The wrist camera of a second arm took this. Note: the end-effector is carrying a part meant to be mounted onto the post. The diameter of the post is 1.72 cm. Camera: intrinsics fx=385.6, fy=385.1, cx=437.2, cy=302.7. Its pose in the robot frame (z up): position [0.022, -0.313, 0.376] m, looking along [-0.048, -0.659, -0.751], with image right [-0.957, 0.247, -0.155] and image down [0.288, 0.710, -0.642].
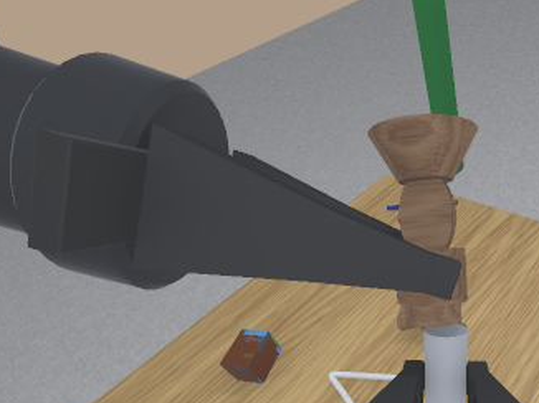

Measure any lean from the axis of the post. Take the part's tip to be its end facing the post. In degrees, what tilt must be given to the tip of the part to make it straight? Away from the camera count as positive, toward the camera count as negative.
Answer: +8°
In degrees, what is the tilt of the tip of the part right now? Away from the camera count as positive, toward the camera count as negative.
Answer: -8°
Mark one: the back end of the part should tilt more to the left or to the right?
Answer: right
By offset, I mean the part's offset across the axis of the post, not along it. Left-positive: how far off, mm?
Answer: 5 mm
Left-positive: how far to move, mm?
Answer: -5 mm
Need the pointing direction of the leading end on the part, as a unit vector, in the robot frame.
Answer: [0.23, 0.63, -0.75]
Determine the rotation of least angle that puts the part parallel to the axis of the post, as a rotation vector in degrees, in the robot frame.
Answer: [-8, -1, -3]
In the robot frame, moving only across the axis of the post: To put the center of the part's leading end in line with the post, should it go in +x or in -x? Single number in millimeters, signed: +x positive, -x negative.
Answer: -5
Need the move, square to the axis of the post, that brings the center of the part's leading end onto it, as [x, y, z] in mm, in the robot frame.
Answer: [-4.5, 1.3, -0.7]
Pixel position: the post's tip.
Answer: (445, 329)
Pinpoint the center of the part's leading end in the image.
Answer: (433, 321)
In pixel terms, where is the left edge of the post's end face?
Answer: (424, 329)
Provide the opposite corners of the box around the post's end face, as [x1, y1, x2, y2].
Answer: [424, 322, 467, 337]
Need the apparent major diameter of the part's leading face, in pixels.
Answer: 56 px
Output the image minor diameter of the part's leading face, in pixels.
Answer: 10 px
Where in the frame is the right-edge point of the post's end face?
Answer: (467, 329)
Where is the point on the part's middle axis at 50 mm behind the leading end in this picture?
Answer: (426, 190)
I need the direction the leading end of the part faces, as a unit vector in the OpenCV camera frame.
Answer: [0.06, 0.99, 0.14]
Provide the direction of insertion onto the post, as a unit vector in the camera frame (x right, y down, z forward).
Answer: [0.00, 0.96, 0.28]
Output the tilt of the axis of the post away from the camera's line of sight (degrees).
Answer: 70°
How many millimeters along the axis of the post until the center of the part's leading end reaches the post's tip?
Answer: 3 mm
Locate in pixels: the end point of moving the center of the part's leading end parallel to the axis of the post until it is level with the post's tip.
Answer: (433, 329)
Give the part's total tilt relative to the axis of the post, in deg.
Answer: 9°
